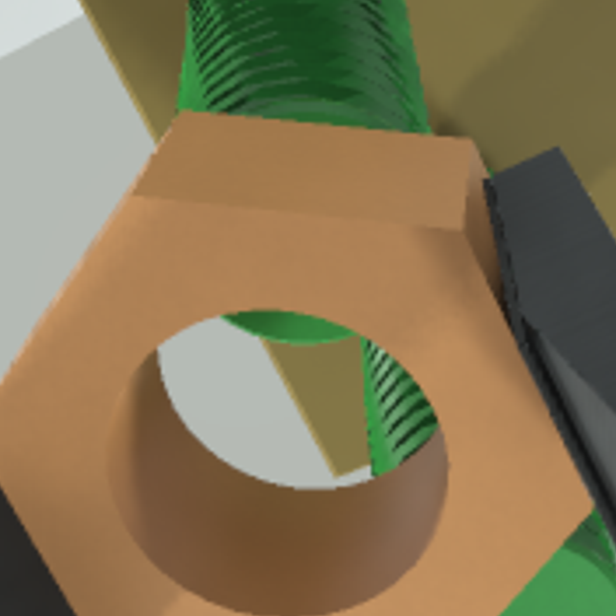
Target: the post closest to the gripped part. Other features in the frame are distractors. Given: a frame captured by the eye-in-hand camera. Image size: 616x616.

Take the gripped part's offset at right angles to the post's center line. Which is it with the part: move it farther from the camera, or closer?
Move it closer to the camera, 5 mm.
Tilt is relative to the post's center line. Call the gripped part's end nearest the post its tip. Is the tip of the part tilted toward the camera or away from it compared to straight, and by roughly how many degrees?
Away from the camera, 6.8°
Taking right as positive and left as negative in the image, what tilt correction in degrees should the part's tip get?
-7.2°
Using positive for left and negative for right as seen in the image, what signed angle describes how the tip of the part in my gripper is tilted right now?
-7.2°
